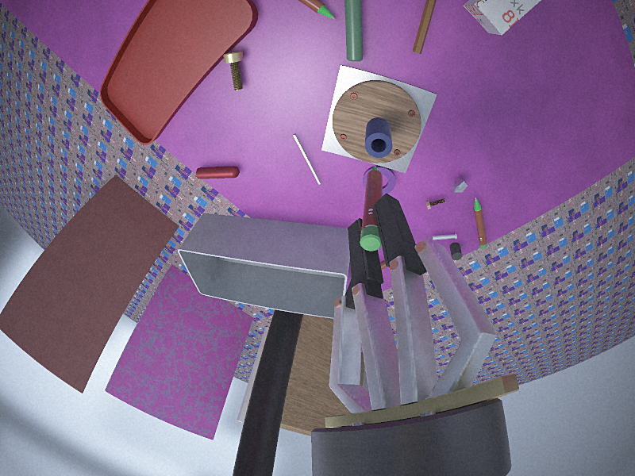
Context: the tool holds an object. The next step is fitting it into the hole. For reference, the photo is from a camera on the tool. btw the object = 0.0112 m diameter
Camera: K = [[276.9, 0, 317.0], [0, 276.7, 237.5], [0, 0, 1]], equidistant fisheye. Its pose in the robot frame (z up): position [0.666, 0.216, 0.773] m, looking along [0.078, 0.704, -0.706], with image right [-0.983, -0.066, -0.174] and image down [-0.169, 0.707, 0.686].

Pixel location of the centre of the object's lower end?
(375,166)

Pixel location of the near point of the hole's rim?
(378,138)

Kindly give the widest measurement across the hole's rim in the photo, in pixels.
15

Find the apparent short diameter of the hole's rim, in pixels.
13

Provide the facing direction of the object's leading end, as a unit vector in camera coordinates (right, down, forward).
[0.19, -0.66, 0.73]

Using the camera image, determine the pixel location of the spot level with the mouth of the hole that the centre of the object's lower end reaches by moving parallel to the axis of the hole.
(375,146)

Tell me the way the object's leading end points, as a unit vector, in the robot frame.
[-0.02, 0.04, -1.00]

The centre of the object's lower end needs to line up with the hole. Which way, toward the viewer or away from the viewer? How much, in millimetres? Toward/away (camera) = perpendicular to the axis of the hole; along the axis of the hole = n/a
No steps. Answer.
1.1 mm toward

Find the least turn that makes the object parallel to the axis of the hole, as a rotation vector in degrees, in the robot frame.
[-2, -1, 0]

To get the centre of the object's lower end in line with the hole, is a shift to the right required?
yes

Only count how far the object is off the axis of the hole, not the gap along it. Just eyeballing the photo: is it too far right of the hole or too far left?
It's too far left.

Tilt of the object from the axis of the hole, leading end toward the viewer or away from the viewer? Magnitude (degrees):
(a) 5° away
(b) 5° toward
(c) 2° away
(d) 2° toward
c

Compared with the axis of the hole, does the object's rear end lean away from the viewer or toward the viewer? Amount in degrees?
2° toward

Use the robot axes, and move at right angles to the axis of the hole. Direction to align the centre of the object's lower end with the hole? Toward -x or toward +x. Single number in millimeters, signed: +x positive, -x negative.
-2.9

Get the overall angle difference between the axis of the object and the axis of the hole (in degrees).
2
